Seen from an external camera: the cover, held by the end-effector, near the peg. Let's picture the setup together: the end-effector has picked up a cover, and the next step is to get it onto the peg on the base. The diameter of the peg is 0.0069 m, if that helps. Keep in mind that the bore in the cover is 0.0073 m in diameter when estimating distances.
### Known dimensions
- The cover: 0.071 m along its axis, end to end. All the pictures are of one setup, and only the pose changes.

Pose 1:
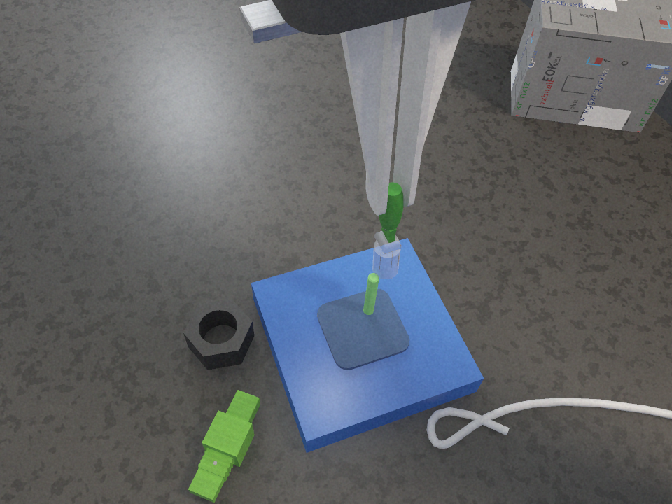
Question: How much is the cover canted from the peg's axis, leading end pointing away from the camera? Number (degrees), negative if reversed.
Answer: -1.3

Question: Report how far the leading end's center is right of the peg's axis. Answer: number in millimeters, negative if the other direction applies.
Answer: 6

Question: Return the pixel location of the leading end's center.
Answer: [385, 269]

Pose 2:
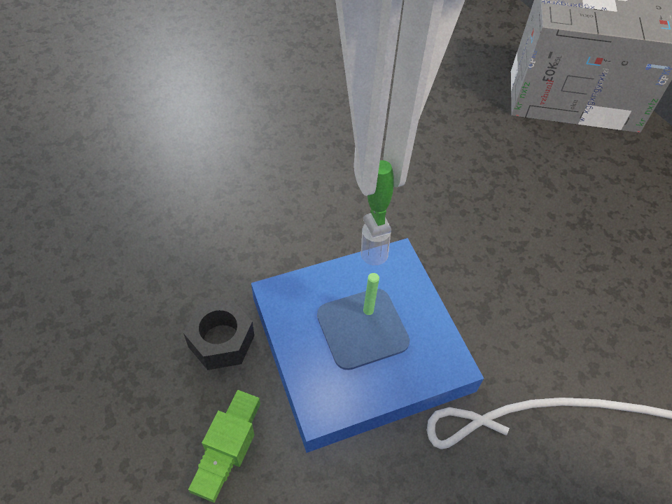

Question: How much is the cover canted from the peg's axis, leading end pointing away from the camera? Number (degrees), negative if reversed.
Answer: -0.9

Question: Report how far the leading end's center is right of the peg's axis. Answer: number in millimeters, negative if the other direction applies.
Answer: -2

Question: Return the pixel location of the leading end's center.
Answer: [374, 254]

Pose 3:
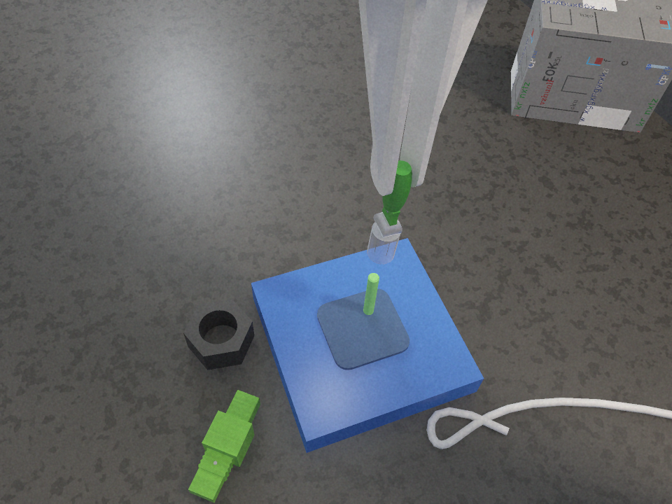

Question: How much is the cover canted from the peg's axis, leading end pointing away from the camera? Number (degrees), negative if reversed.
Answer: 0.2

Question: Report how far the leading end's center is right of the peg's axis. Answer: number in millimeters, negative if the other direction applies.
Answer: 2

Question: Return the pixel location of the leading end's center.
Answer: [380, 253]

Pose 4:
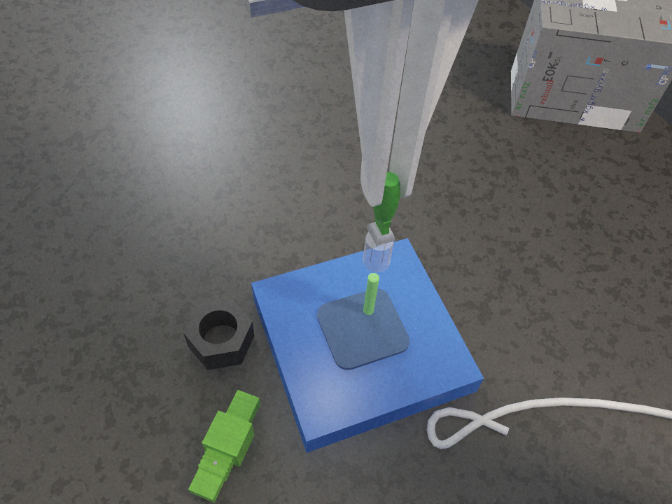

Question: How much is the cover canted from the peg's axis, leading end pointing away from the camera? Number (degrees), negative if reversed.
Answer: 0.0

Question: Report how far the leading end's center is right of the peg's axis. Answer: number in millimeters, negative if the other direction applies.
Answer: 0

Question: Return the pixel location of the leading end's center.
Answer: [376, 261]

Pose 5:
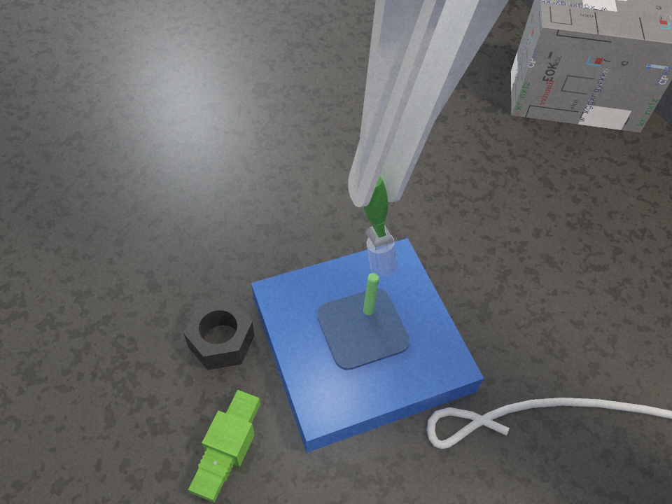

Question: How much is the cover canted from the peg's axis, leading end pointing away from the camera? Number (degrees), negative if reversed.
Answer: -1.3

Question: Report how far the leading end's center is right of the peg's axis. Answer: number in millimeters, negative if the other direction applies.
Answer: 5

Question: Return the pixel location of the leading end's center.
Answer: [383, 265]

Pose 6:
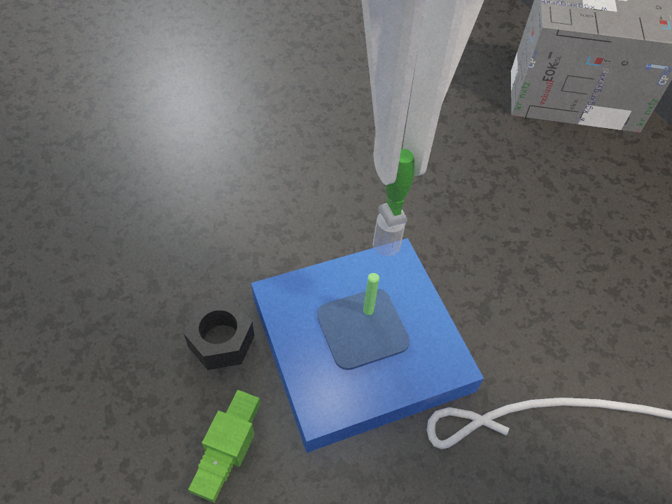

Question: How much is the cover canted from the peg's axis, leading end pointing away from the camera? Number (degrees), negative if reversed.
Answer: -1.2

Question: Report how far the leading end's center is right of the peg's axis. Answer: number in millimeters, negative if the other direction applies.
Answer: 4

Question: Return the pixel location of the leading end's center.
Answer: [386, 245]

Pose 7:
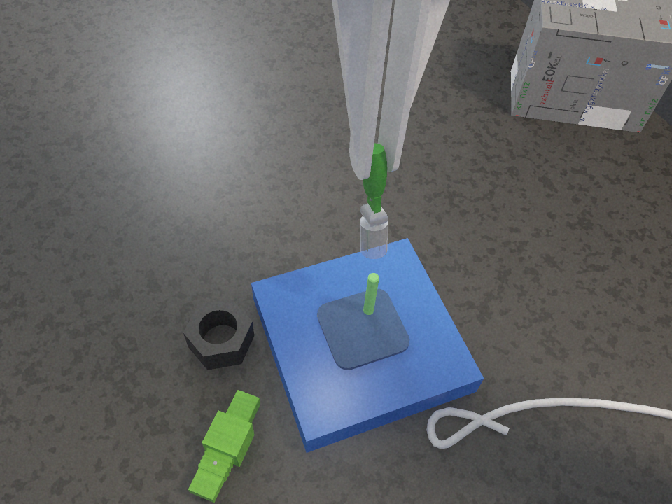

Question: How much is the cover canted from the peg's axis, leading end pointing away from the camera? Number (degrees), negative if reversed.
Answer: -9.9

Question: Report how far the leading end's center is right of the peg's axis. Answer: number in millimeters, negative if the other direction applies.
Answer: -2

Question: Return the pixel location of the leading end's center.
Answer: [373, 250]

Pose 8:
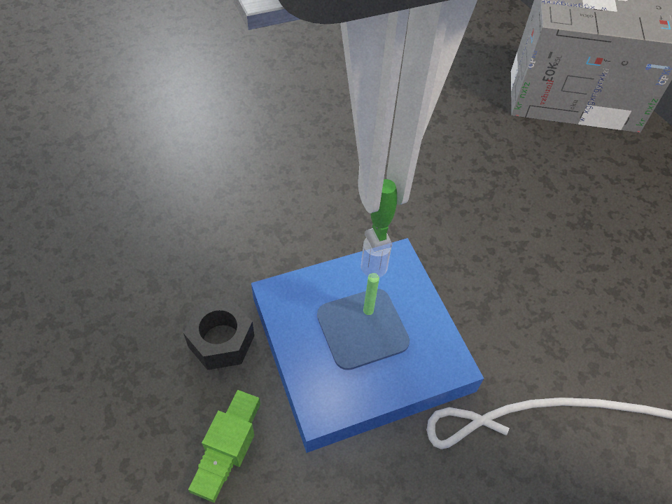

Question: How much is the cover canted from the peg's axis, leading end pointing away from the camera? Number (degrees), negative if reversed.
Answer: -0.2

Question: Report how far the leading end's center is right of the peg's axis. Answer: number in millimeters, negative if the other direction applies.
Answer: -1

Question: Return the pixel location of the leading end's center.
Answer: [374, 267]
